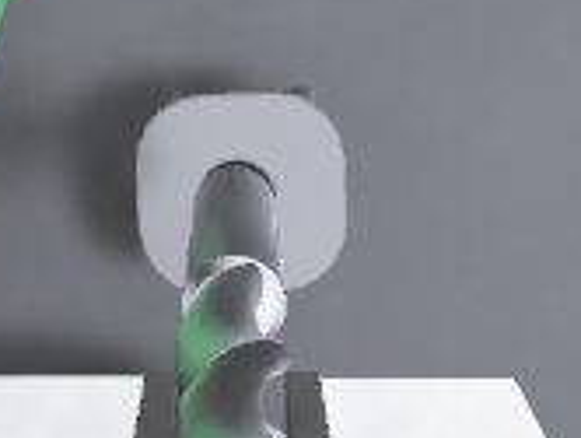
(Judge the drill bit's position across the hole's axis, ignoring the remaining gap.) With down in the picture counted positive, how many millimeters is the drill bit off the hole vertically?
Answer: -7.3 mm
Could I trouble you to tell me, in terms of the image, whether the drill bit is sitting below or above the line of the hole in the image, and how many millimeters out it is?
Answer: Above, 7.3 mm
